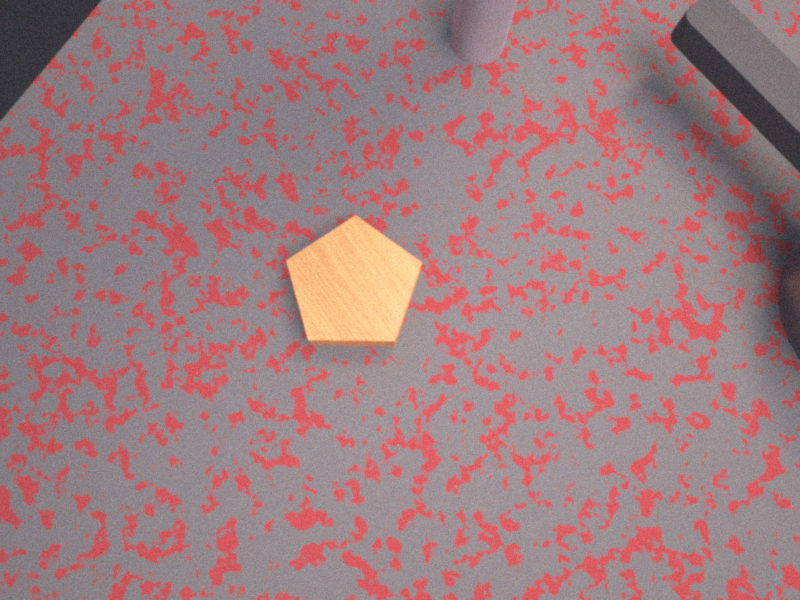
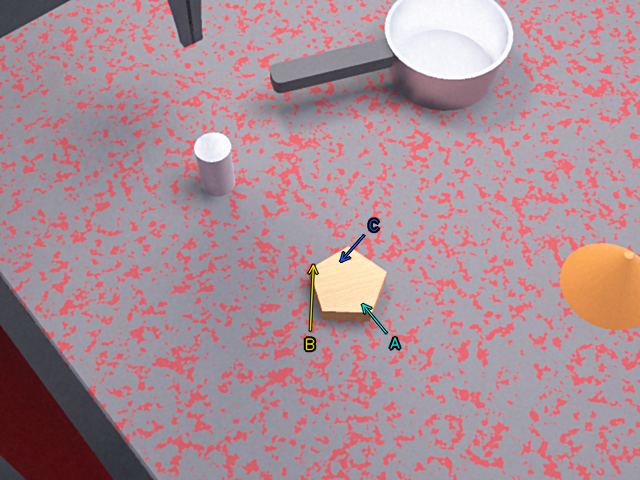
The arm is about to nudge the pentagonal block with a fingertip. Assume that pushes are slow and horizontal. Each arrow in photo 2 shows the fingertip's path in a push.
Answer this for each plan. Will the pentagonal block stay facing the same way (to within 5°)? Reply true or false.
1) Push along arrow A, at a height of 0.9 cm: true
